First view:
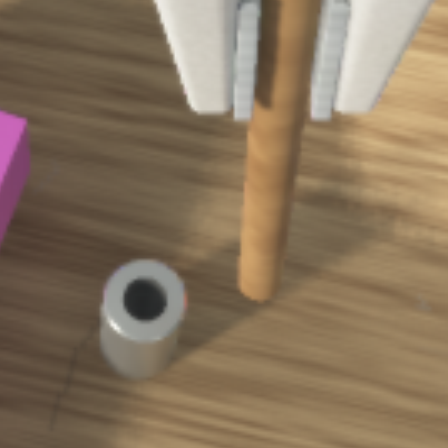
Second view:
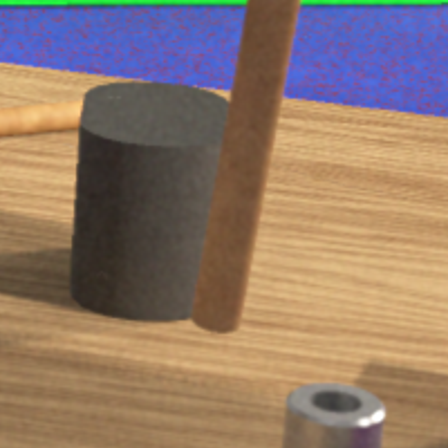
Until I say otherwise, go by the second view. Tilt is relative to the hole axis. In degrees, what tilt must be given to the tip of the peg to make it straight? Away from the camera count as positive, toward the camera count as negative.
-5°

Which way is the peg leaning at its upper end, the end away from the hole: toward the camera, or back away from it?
Toward the camera

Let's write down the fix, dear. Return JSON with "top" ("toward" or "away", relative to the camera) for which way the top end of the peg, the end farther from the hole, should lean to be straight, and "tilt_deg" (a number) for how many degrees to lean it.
{"top": "away", "tilt_deg": 5}

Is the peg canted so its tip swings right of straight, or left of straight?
Left

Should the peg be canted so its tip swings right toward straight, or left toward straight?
Right

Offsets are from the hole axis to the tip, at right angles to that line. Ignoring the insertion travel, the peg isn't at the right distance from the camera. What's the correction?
Move it farther from the camera.

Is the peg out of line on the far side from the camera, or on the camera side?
On the camera side, 1.6 mm.

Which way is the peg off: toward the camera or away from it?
Toward the camera, 1.6 mm.

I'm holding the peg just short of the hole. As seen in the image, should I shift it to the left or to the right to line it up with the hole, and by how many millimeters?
To the right, 13.2 mm

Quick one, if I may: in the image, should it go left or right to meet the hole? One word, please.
right

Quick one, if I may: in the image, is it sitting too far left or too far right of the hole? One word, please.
left
